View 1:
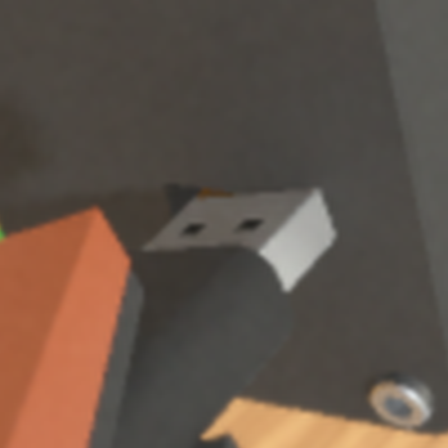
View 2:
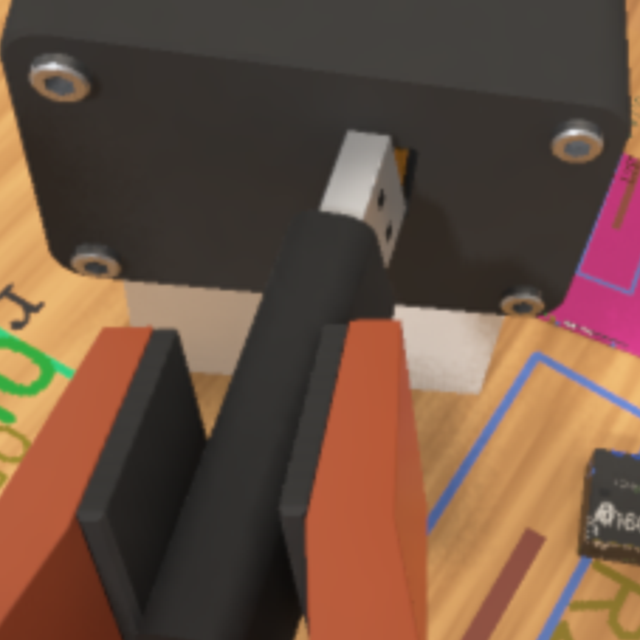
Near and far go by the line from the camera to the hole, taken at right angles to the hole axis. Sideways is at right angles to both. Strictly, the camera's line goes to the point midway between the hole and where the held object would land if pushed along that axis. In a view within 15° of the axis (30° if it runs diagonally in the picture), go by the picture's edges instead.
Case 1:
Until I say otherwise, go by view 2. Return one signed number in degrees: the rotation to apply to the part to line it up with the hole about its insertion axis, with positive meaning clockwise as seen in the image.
13
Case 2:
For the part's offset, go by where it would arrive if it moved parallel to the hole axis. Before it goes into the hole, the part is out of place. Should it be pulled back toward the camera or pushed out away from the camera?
Pushed out
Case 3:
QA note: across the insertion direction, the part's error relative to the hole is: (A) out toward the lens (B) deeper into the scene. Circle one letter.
A
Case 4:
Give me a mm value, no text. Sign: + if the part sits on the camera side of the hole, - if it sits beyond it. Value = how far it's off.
3.2
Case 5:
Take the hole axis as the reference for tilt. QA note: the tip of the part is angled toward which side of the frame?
Right
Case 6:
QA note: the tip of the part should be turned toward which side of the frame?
Left
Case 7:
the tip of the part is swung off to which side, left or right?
right
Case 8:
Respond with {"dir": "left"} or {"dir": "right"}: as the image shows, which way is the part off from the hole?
{"dir": "left"}
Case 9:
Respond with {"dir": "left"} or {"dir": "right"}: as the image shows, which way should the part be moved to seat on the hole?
{"dir": "right"}
